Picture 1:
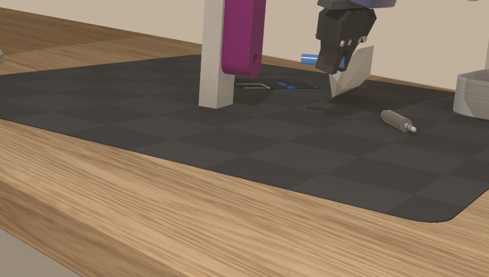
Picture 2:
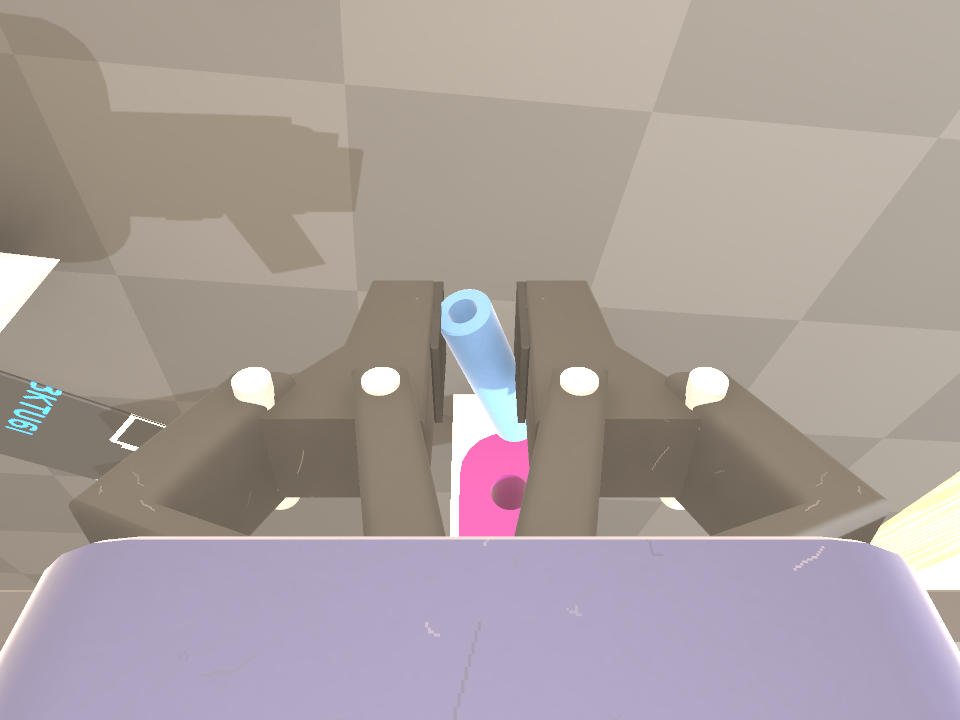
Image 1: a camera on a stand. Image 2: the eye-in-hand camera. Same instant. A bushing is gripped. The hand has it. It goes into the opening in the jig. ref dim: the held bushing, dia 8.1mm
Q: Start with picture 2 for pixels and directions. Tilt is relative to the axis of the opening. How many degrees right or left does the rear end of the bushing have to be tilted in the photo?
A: 16° right.
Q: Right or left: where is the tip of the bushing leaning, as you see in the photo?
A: right
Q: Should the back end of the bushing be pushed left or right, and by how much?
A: Right, 16°
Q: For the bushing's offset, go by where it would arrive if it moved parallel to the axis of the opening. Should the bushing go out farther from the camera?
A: Yes
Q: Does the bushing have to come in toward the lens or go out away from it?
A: out
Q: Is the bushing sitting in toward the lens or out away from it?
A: in
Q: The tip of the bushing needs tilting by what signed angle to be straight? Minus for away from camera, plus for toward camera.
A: +2°
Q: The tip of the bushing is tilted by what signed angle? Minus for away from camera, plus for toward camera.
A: -2°
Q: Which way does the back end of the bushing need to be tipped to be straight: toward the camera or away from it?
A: The back end needs to be tipped away from the camera.
